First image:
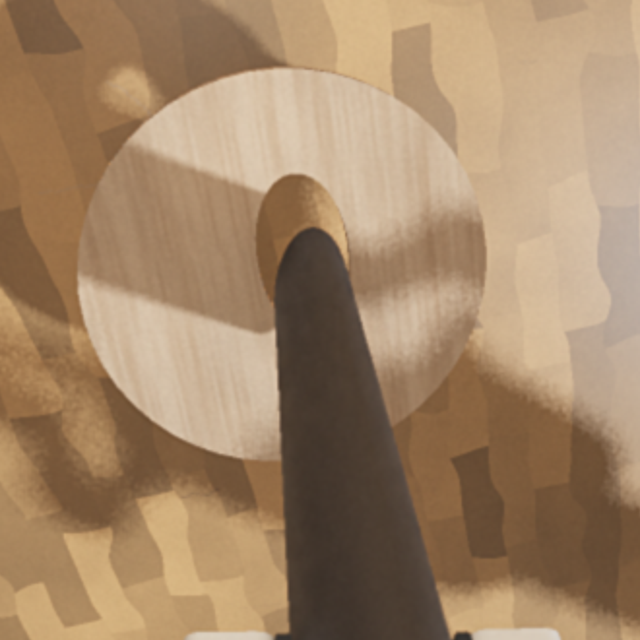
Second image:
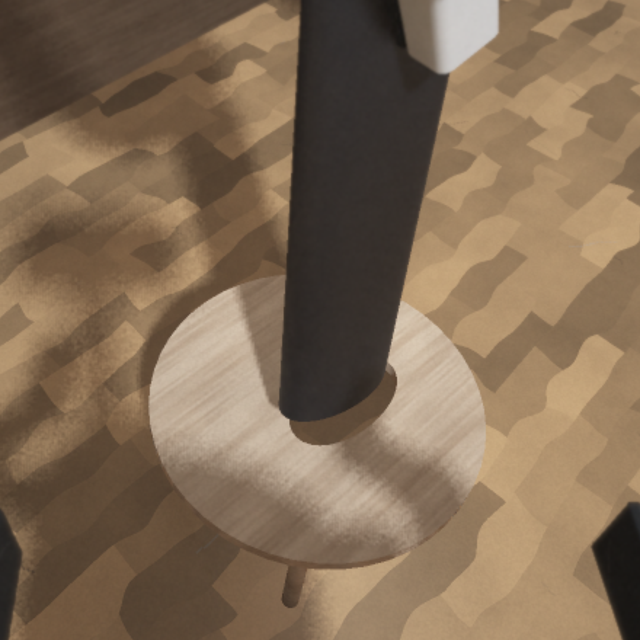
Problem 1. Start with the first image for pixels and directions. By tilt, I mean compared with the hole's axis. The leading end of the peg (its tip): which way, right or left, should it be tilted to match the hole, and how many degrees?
Left, 3.3°
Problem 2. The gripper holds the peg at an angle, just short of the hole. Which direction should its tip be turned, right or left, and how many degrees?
Left, 3.3 degrees
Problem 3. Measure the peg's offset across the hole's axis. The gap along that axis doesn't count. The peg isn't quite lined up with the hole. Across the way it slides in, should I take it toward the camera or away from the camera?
toward
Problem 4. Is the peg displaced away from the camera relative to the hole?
Yes
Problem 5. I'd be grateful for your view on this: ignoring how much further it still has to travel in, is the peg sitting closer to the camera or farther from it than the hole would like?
farther
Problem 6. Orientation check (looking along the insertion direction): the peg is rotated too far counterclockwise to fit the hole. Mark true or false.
False
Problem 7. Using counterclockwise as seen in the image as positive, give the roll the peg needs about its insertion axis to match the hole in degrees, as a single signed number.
9.3
